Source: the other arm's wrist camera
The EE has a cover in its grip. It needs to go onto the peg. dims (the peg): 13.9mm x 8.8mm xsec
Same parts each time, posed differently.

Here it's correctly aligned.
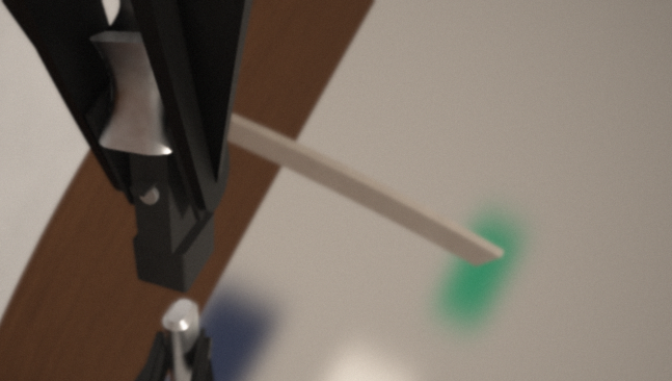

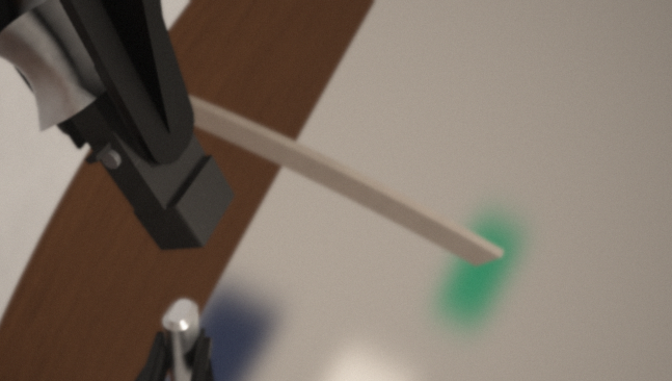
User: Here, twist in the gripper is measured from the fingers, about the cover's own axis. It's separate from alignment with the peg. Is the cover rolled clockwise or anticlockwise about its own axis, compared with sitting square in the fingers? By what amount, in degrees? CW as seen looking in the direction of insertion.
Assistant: anticlockwise, 10°

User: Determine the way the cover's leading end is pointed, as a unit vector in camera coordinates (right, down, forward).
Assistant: [0.42, 0.70, 0.57]

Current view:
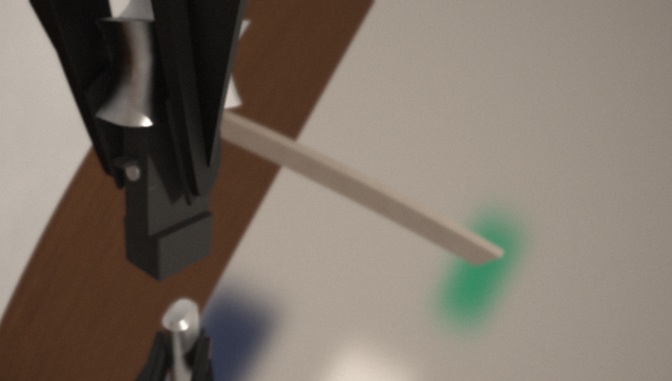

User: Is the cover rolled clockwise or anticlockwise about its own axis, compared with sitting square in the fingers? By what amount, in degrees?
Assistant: clockwise, 21°

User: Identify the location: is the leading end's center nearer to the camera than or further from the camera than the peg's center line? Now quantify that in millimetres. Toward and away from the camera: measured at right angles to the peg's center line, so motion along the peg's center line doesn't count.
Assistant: further, 3 mm

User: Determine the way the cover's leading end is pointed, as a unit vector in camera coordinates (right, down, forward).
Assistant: [-0.10, 0.84, 0.53]

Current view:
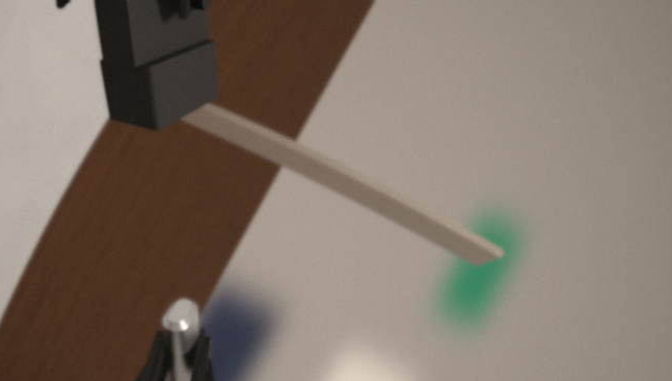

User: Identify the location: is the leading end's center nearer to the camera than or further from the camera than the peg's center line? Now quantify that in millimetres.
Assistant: nearer, 3 mm

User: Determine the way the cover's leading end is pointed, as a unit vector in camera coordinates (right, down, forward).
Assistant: [0.02, 0.75, 0.66]

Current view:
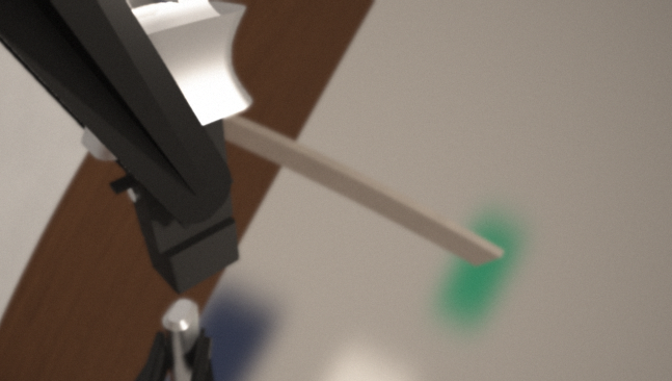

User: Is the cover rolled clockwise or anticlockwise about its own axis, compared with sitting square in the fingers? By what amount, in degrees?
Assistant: 0°

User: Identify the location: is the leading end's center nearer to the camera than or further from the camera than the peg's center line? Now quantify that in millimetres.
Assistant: nearer, 2 mm

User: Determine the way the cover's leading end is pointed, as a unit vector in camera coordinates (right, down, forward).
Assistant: [0.06, 0.74, 0.67]

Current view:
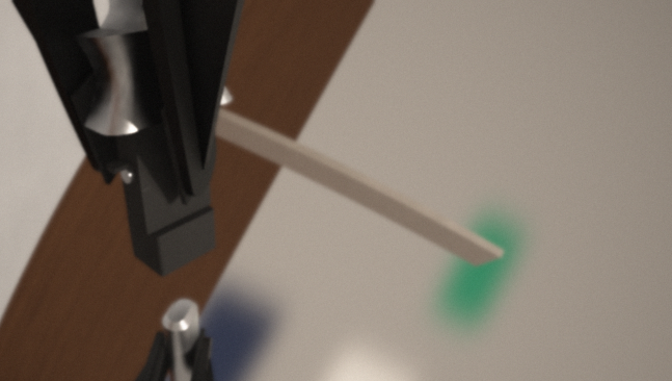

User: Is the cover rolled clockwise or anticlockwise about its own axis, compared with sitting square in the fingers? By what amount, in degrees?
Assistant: clockwise, 27°

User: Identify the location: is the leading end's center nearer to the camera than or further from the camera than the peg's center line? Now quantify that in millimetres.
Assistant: further, 7 mm

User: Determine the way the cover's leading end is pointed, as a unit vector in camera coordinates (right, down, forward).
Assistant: [-0.01, 0.81, 0.58]
